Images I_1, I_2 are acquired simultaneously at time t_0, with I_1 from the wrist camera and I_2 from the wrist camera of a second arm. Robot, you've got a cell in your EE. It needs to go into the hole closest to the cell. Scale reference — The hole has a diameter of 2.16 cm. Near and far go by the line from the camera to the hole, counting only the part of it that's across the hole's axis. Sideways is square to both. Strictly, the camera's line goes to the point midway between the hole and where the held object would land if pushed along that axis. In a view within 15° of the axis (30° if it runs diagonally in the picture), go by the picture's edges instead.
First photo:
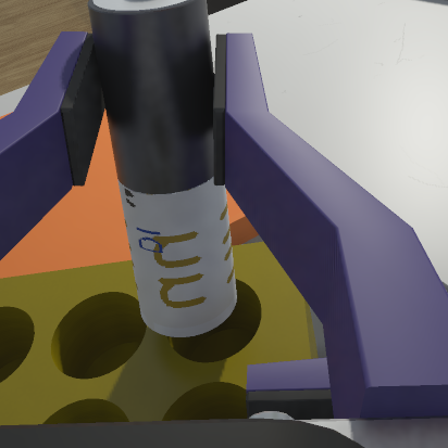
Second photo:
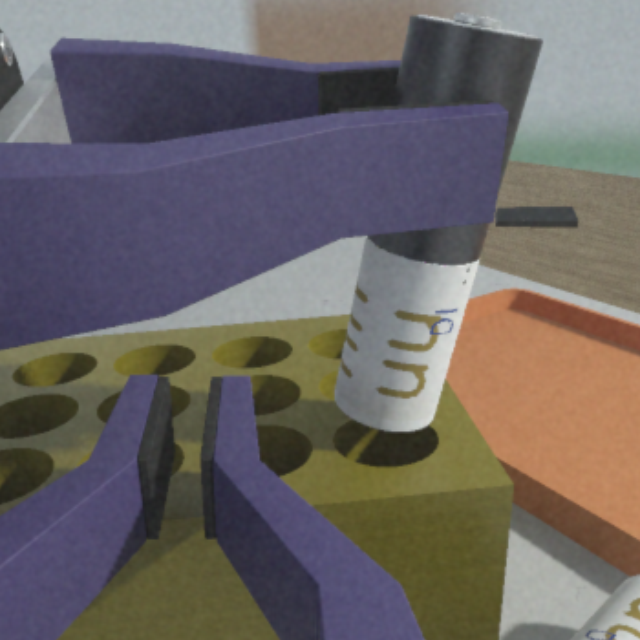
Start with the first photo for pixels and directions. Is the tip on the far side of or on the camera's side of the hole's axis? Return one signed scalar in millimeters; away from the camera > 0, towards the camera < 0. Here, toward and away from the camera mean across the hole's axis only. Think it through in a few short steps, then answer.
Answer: The first photo: tip at (189, 302), hole at (213, 317)
The second photo: tip at (383, 404), hole at (385, 438)
Let g be the gap along the axis, d the offset away from the first photo's camera, and s the offset to the right in the first photo
s ≈ -4.0 mm
In the first photo it looks 4.7 mm out along the axis: 0.61 g + 0.8 d + 0.02 s = 4.7
In the second photo it looks 7.1 mm out along the axis: 0.86 g + 0.24 d - 0.45 s = 7.1
Solving: g = 5.7 mm, d = 1.6 mm
=> 1.6
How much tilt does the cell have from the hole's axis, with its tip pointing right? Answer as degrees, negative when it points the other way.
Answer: -8
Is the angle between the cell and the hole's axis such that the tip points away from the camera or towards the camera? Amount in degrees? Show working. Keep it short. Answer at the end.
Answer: If it were straight, the cell would be seen about 39° from end-on
It's seen about 49° from end-on
Its back end leans 49 - 39 = 10° away from the camera, so its tip points towards the camera
=> towards, 10°
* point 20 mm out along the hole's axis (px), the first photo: (195, 257)
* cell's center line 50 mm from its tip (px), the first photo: (160, 95)
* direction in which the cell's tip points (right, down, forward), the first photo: [0.06, 0.93, 0.37]
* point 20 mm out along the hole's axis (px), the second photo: (385, 348)
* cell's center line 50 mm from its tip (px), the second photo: (444, 157)
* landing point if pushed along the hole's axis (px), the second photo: (383, 428)
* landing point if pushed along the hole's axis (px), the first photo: (194, 317)
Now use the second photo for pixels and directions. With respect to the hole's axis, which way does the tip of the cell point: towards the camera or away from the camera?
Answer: away
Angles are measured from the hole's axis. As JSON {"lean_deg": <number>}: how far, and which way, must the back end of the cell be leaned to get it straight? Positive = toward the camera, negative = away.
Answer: {"lean_deg": -3}
